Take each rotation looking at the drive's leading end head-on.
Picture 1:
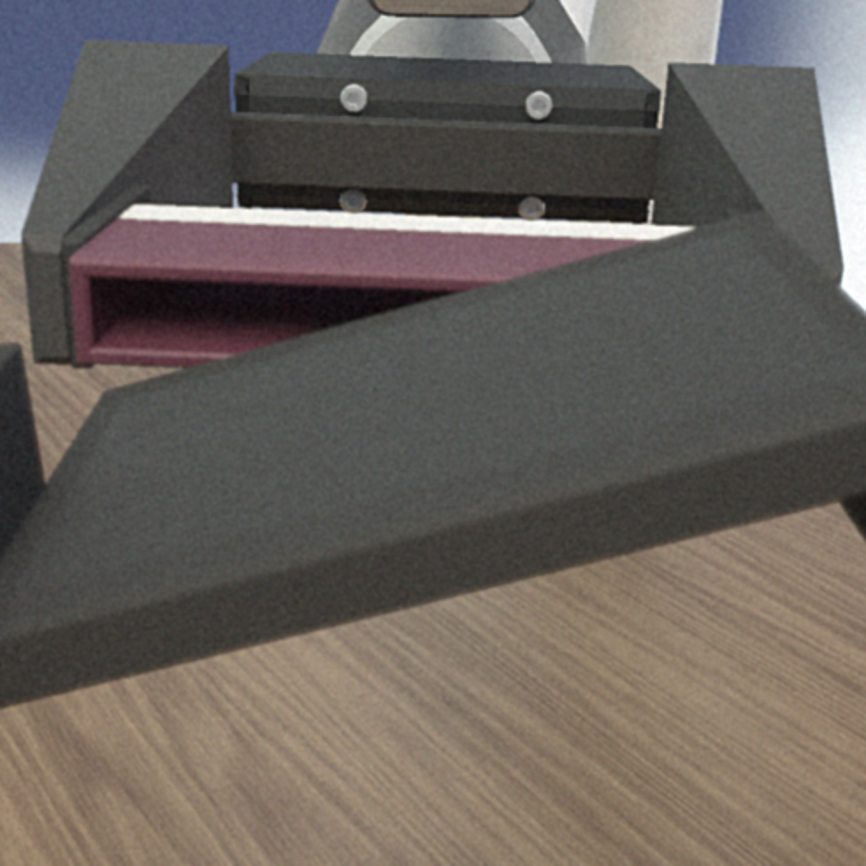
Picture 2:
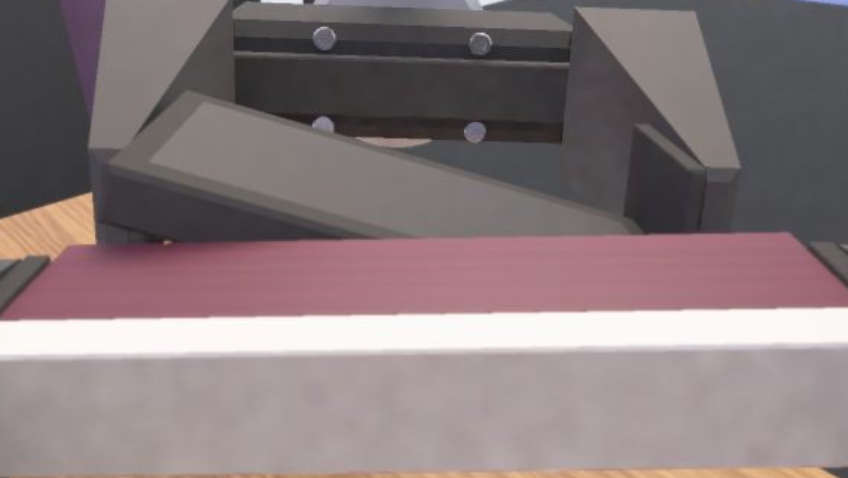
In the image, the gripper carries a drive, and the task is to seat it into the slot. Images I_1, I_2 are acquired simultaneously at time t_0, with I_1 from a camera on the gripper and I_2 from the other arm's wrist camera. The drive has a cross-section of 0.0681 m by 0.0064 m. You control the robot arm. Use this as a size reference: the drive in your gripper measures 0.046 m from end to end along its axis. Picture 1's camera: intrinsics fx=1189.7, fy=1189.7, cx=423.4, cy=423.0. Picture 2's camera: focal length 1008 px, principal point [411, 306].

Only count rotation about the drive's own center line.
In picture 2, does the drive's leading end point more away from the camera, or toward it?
toward
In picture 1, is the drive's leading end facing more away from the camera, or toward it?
away
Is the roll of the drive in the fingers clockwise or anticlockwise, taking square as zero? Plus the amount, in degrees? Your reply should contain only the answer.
15° clockwise
